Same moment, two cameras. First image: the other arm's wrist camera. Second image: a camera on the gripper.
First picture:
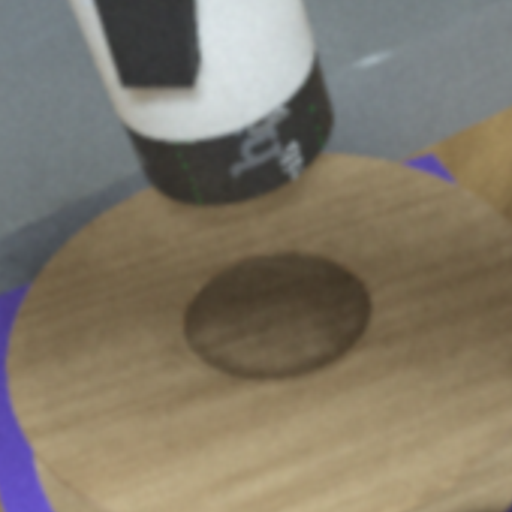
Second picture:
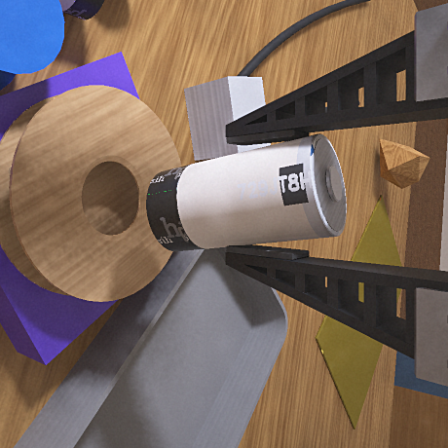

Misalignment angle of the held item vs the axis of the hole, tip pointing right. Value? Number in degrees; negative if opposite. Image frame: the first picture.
9

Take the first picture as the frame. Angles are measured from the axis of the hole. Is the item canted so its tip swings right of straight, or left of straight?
Right

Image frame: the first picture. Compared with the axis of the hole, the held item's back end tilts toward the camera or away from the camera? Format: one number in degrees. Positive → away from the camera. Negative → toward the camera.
-5

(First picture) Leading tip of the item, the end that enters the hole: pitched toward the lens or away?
Away

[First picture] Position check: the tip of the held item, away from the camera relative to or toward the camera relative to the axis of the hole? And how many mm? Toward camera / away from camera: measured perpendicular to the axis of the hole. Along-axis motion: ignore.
5 mm away

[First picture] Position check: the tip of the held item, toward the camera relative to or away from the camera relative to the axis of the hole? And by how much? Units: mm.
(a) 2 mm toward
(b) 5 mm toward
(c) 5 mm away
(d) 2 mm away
c

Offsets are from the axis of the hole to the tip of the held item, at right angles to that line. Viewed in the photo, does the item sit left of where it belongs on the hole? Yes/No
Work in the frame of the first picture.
Yes

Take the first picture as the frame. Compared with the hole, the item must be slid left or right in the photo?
Right
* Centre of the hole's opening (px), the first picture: [275, 307]
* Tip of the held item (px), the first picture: [237, 136]
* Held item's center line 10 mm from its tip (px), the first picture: [216, 78]
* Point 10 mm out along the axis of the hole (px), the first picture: [267, 253]
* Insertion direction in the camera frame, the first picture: [0.04, 0.73, 0.68]
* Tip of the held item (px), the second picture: [171, 210]
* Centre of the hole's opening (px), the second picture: [114, 198]
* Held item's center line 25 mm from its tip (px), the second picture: [241, 199]
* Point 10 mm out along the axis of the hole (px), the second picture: [132, 197]
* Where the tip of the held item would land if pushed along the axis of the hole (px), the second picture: [120, 211]
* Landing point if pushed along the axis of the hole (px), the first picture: [260, 284]

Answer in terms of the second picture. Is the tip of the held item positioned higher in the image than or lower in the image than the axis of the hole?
Lower
